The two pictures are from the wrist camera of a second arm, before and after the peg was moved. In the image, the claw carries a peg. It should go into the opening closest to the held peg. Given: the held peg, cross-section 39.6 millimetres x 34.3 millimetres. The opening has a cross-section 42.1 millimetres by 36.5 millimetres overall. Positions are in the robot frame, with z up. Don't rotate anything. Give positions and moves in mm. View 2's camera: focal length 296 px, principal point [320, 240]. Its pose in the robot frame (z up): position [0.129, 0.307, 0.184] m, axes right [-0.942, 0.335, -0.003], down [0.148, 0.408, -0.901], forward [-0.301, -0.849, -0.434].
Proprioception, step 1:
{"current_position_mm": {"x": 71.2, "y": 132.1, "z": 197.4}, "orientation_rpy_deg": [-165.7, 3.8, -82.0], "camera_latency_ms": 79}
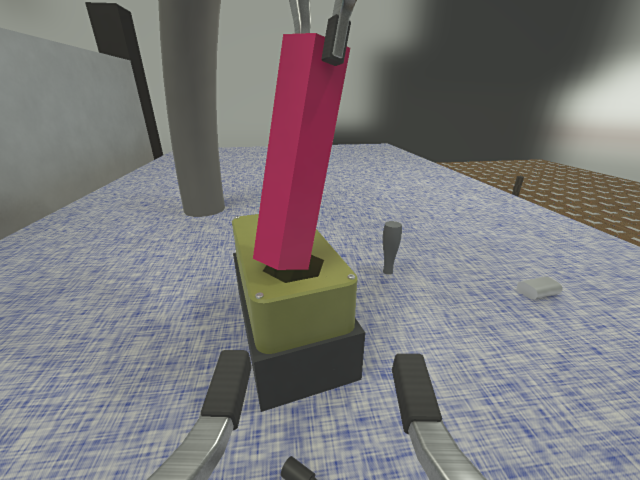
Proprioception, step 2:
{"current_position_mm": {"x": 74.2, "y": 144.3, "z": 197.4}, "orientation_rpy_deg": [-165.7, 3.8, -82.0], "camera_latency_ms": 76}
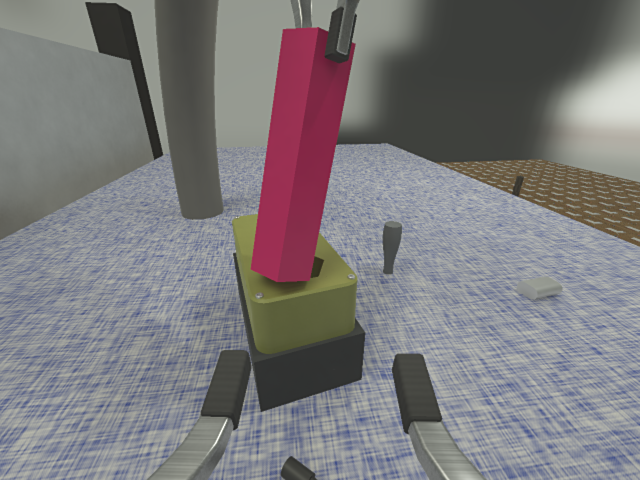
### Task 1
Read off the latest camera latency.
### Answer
76 ms
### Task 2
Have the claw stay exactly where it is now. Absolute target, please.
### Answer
{"x": 74.2, "y": 144.3, "z": 197.4}
